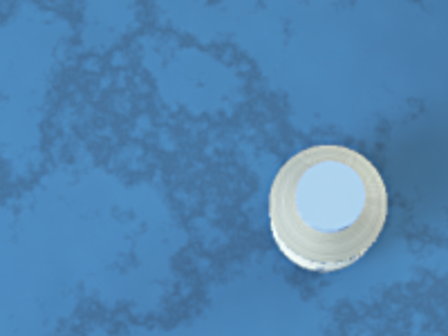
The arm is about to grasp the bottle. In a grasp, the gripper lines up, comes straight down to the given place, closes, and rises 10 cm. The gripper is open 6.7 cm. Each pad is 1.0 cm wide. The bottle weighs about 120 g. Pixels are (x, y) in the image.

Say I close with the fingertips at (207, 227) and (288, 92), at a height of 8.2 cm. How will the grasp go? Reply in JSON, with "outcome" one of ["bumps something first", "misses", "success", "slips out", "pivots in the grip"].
{"outcome": "misses"}
